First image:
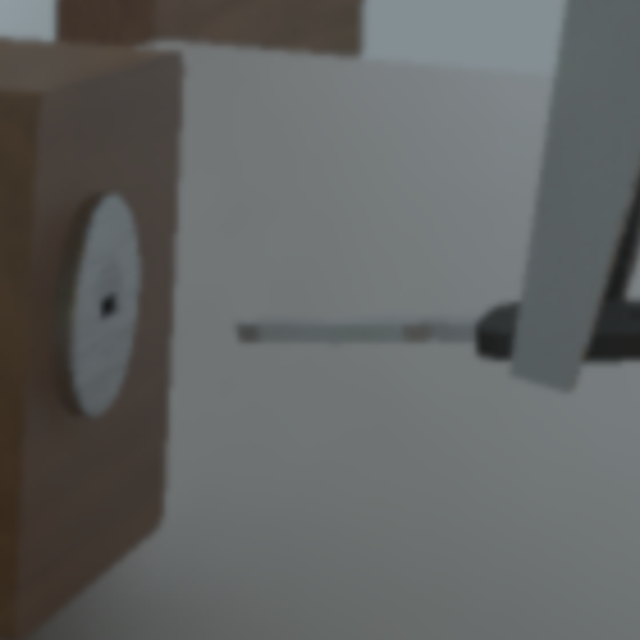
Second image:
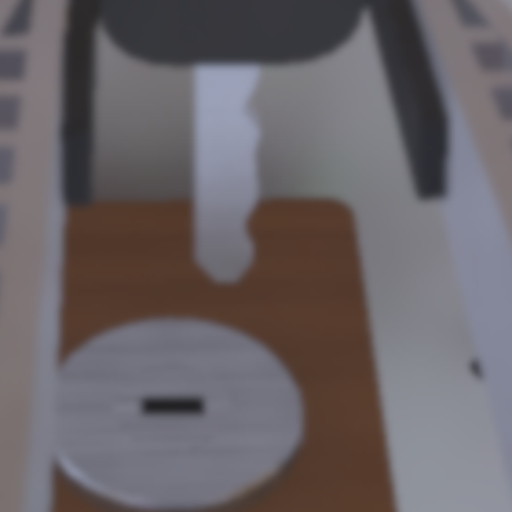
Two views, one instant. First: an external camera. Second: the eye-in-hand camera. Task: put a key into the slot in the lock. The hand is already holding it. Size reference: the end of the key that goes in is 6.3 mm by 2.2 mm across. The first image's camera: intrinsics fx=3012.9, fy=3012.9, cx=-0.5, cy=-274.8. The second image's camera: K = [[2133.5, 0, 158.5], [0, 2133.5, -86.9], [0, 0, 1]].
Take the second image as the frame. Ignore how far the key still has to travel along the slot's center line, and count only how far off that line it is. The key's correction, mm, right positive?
-5 mm
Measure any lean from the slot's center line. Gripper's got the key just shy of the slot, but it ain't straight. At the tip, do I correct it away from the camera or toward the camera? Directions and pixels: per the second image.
Toward
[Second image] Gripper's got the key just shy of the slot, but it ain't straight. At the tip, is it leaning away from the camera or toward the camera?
Away
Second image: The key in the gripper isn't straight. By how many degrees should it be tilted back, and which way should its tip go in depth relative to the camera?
6°, tip toward the camera
